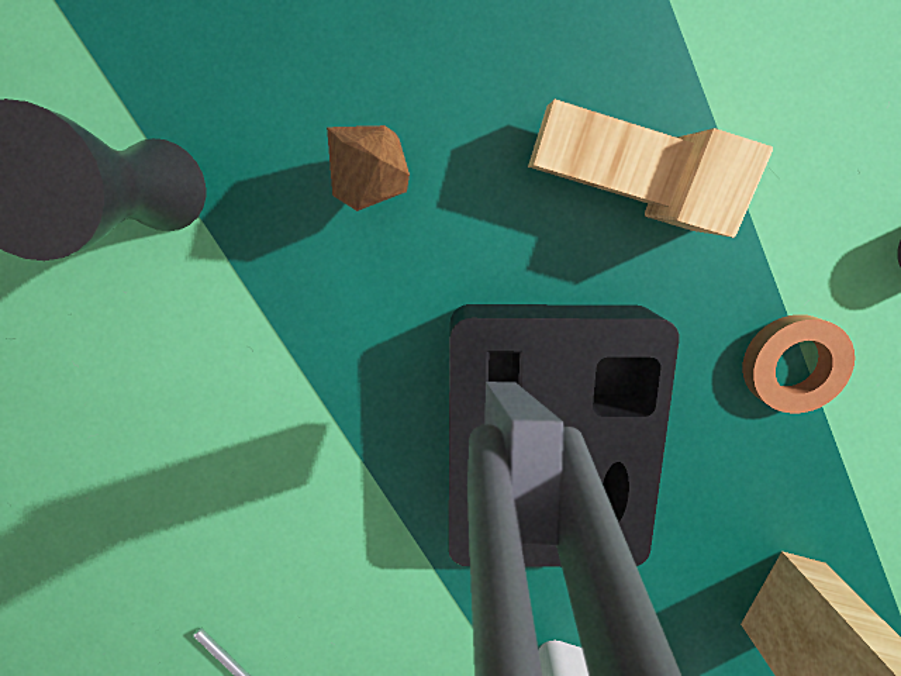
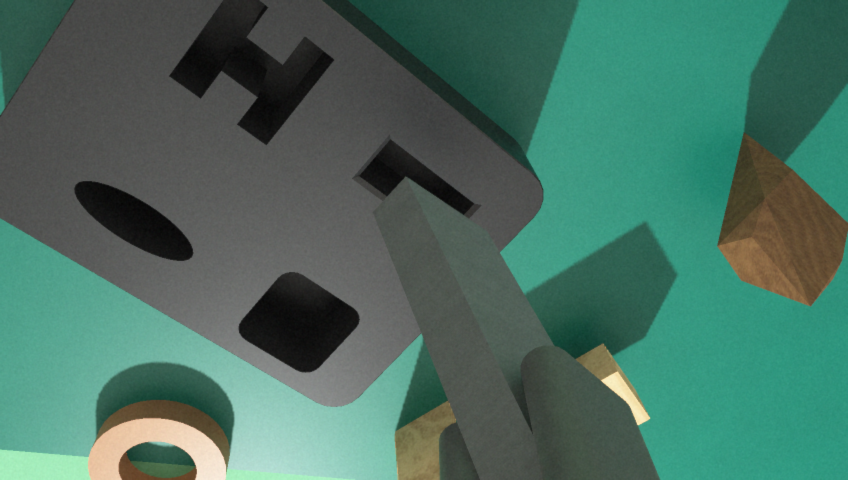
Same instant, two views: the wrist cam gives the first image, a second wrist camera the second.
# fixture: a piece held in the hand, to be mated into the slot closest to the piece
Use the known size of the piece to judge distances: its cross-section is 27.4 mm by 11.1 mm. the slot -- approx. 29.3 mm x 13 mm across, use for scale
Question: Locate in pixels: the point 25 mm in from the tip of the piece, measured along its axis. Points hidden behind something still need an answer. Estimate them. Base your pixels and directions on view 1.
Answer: (507, 432)
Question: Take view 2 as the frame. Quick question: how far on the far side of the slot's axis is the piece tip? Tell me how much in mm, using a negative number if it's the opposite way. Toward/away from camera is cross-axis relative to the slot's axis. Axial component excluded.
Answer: -4.2
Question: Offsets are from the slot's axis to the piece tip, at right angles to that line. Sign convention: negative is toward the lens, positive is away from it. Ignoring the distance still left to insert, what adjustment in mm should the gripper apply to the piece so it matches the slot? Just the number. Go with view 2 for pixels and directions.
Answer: 4.2
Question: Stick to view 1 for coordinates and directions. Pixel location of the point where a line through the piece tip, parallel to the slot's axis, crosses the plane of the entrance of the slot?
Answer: (493, 391)
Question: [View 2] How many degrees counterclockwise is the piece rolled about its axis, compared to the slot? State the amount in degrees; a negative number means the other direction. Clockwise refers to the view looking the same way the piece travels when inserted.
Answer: -1
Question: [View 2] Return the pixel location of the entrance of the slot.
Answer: (418, 192)
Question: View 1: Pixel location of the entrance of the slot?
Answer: (503, 386)
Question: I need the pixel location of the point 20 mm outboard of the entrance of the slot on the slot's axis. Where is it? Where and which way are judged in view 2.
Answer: (424, 225)
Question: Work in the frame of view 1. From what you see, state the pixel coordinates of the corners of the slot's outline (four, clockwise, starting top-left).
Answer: (489, 353), (520, 354), (517, 418), (487, 418)
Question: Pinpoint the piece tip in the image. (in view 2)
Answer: (431, 221)
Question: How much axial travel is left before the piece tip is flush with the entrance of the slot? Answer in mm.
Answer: 27.0 mm
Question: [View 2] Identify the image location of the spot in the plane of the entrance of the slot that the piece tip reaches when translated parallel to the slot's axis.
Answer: (421, 176)
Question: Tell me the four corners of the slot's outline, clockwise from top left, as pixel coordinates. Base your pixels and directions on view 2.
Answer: (390, 140), (475, 205), (443, 239), (358, 177)
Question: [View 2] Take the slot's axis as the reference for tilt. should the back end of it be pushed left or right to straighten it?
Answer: left
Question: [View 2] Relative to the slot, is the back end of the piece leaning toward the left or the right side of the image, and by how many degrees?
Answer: Toward the right side, 9 degrees
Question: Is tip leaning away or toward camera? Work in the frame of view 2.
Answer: toward
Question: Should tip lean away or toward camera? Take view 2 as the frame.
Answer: away
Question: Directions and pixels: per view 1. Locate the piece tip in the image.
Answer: (499, 418)
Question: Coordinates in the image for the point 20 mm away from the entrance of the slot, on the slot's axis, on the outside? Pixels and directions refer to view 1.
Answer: (508, 405)
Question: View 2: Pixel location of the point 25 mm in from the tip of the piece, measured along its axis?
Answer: (466, 290)
